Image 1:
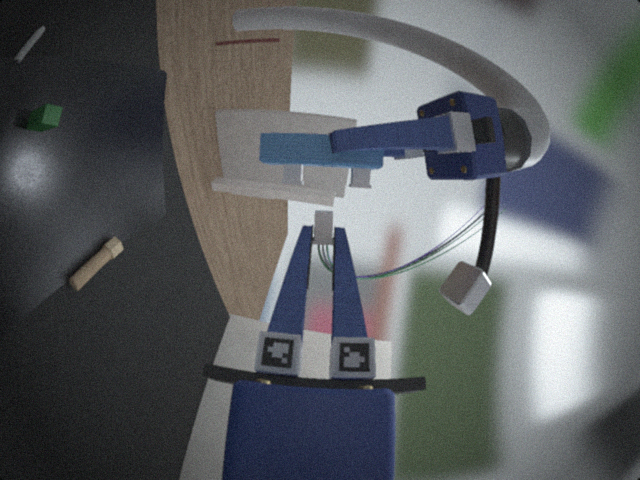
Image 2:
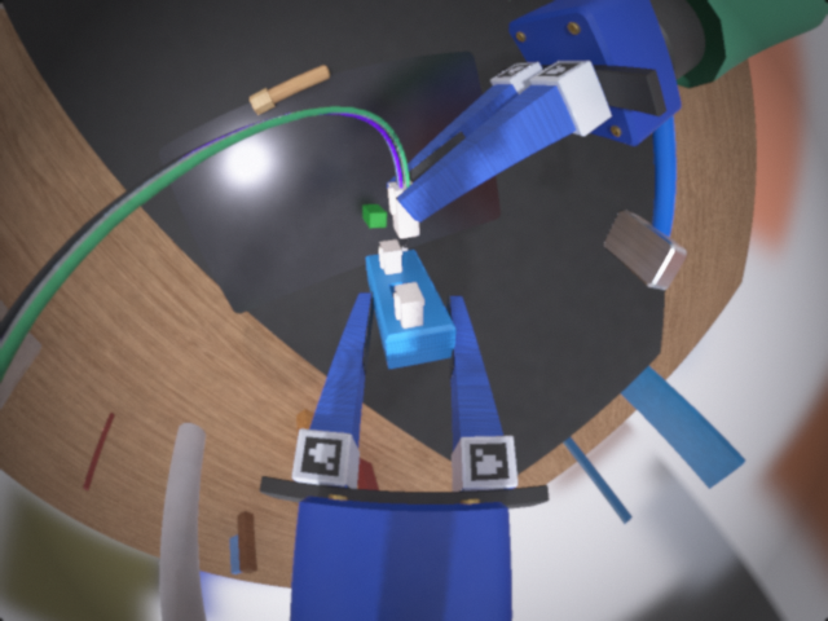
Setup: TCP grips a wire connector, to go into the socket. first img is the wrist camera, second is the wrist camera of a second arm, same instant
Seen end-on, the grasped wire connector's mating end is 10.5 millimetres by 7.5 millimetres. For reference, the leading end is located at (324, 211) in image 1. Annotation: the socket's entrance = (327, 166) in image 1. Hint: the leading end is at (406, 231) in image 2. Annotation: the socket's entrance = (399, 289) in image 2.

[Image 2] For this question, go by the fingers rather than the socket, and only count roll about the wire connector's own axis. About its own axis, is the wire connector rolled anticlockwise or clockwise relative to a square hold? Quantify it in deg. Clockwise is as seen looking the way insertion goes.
0 degrees
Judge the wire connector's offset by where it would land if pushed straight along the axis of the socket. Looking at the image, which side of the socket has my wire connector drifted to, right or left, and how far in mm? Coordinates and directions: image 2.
Right, 3.7 mm
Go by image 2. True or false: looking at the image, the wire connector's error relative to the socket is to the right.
True
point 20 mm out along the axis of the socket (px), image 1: (325, 200)
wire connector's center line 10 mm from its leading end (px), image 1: (323, 228)
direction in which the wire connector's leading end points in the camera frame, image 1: [0.04, -0.96, -0.28]
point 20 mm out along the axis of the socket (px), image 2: (397, 246)
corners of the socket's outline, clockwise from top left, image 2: (388, 284), (406, 281), (412, 295), (392, 298)
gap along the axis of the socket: 25.8 mm
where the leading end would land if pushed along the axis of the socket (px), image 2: (408, 287)
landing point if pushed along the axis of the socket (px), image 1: (326, 165)
